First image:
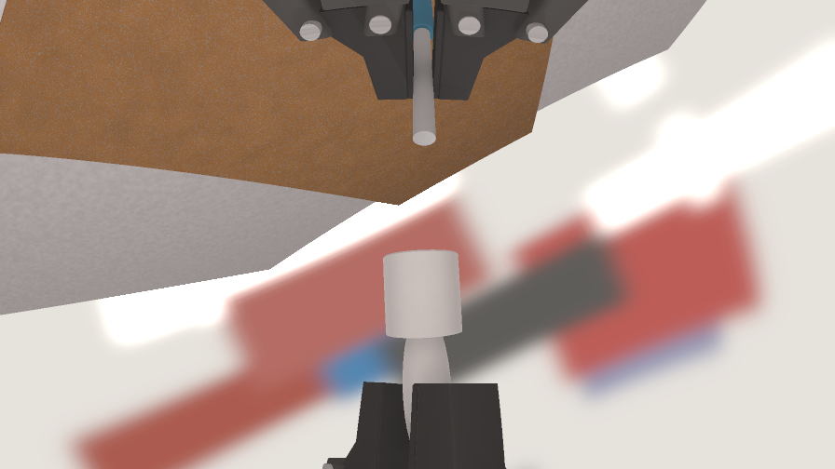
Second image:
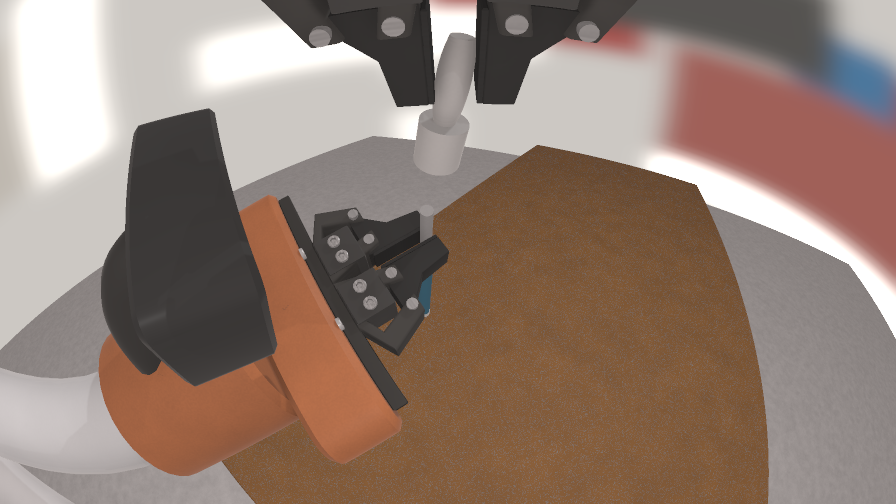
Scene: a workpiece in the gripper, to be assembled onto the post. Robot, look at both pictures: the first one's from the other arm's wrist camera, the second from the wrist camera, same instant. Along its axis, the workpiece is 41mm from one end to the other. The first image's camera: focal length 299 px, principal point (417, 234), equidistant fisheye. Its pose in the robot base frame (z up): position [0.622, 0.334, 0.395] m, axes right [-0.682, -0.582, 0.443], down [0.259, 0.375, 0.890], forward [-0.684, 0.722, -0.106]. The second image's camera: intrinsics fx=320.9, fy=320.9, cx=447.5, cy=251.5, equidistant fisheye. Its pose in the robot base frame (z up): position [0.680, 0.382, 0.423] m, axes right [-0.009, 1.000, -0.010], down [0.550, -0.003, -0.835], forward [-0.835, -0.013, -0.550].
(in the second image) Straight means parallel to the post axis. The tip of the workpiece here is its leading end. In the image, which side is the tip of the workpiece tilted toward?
Left
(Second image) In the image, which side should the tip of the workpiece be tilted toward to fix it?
Right
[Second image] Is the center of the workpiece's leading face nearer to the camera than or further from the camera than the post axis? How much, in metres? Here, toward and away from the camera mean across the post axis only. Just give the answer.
0.000 m
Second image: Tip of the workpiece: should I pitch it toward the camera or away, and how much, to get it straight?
Away, 8°
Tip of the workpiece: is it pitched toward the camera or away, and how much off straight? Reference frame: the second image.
Toward, 8°
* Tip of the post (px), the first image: (424, 138)
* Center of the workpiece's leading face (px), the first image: (420, 255)
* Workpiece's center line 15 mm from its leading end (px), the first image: (424, 332)
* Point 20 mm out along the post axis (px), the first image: (425, 217)
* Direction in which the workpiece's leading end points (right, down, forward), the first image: [-0.05, -0.98, 0.21]
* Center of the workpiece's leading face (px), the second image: (436, 160)
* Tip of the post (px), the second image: (426, 210)
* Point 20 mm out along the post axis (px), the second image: (428, 176)
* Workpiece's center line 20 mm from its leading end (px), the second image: (447, 106)
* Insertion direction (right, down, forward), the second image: [-0.08, 0.46, 0.88]
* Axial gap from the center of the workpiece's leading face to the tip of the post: 0.027 m
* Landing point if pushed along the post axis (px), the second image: (433, 209)
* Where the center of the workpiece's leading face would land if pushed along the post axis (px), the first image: (419, 144)
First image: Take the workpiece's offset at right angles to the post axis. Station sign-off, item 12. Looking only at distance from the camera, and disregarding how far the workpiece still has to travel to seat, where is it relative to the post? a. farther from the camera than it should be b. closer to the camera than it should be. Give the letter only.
a
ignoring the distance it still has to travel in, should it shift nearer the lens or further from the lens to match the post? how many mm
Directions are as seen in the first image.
nearer the lens, 2 mm
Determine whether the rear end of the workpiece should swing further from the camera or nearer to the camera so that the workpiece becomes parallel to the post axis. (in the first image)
Nearer
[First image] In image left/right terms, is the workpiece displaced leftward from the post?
Yes
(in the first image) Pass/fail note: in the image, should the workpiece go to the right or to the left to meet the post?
To the right
